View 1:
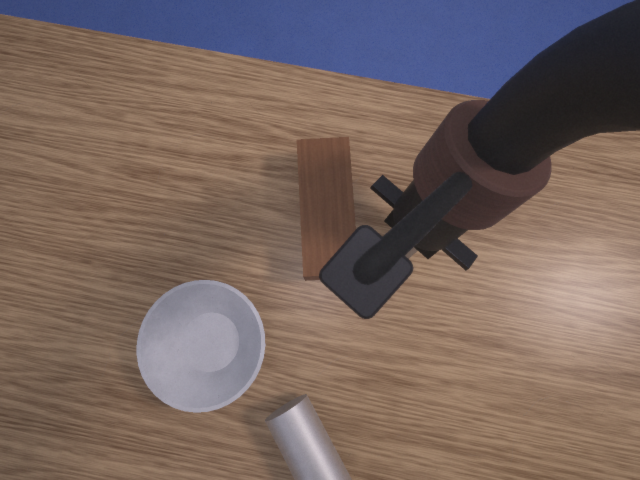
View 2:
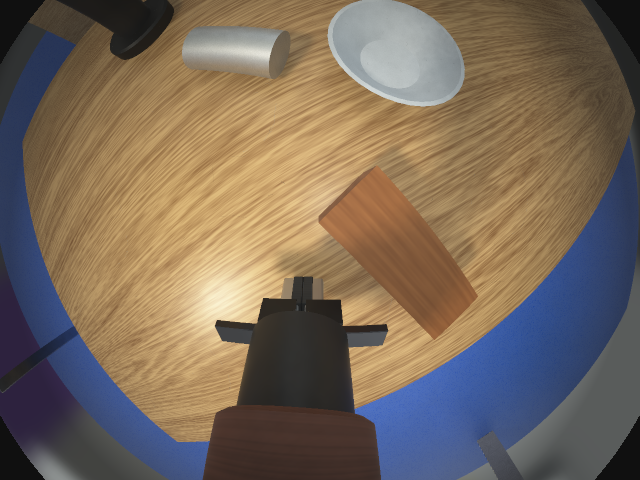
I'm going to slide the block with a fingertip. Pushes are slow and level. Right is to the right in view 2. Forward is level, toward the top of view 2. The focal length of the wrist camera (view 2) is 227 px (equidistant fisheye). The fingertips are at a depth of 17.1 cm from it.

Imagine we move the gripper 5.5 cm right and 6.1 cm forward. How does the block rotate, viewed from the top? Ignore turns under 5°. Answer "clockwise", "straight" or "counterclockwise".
clockwise
